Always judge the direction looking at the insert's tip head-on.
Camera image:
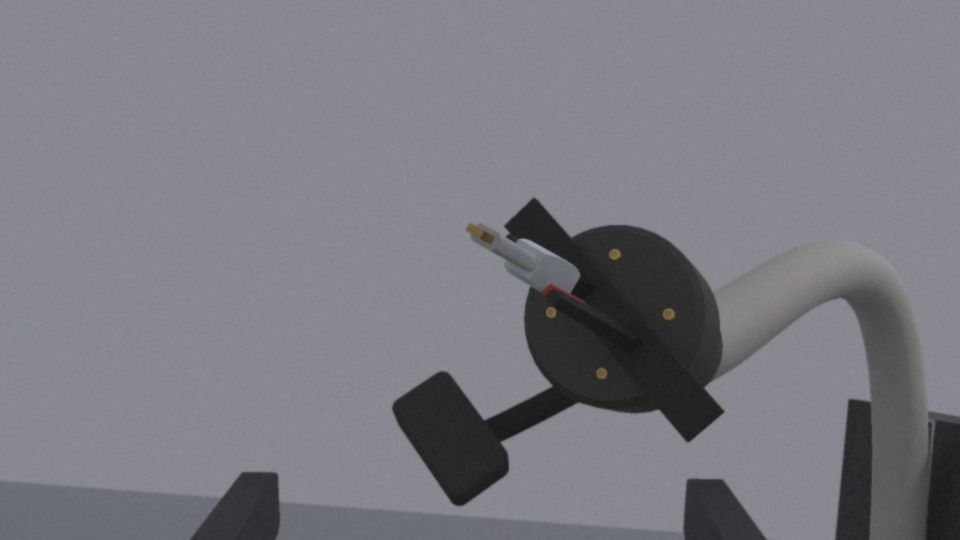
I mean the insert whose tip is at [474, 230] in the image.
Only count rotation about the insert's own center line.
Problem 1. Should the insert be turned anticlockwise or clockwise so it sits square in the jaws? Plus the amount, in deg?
18.4° clockwise

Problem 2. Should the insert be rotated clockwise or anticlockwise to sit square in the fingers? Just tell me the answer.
Clockwise
